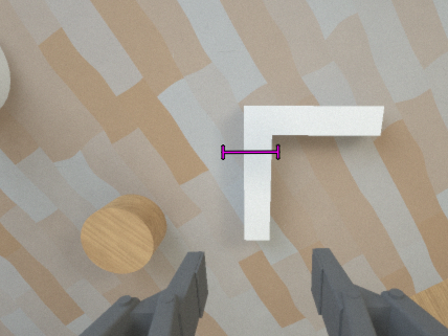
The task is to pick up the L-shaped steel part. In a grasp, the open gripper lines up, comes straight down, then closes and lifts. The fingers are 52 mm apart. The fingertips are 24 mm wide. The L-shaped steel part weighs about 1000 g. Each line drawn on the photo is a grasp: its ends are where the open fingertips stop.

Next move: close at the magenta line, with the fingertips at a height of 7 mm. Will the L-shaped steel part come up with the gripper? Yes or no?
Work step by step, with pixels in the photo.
Open fingertips: (223, 152) and (278, 151)
Way in: clear.
The fingers overlap it by 16 mm from their tips.
Width at the pads: 24 mm
Once gripped, the pads press on it head-on.
Weight: about 1000 g
Center of mass: (285, 152), 26 mm horizontally from the middle of where it's gripped
The pads can hold that.
Answer: Yes
